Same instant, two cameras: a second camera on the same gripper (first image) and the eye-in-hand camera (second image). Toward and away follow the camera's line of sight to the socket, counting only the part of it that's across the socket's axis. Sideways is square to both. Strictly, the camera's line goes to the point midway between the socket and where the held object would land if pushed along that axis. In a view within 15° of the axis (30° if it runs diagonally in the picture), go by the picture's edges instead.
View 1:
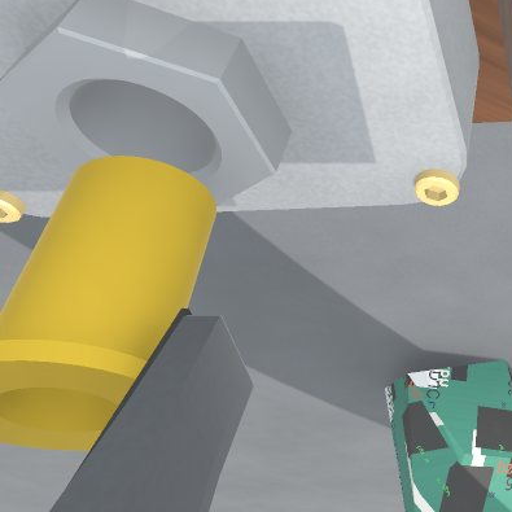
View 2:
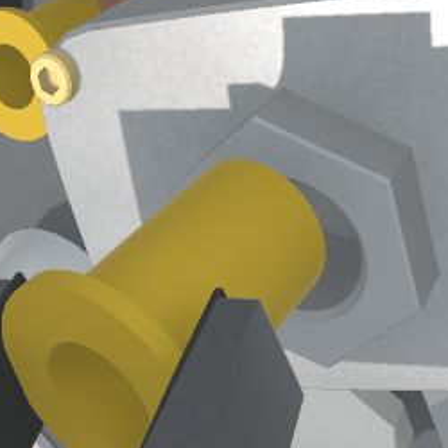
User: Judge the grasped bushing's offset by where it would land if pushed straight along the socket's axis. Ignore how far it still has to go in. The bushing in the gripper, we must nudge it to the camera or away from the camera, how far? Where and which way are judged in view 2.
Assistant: Away from the camera, 4.1 mm.
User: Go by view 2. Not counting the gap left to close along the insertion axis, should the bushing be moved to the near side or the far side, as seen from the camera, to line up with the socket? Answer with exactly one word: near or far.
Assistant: far
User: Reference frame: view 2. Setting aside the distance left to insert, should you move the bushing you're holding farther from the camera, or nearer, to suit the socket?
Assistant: Farther
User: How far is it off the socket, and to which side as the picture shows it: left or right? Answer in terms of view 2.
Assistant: 4.0 mm to the left
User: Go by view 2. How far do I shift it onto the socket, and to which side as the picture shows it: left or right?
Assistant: 4.0 mm to the right
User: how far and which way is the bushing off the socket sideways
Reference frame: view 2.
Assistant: 4.0 mm left
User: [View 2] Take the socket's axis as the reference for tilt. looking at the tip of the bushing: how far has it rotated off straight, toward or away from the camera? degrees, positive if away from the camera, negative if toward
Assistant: -5°
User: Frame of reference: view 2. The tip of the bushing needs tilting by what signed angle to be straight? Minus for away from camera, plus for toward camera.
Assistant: -5°
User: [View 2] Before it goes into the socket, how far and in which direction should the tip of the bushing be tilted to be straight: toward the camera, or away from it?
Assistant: 5° away from the camera
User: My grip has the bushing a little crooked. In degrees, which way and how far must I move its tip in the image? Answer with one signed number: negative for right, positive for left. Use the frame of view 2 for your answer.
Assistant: 4°
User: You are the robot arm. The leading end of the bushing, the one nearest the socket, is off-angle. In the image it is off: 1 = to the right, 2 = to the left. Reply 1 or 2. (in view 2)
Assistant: 1
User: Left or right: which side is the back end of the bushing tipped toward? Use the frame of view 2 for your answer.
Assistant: Left
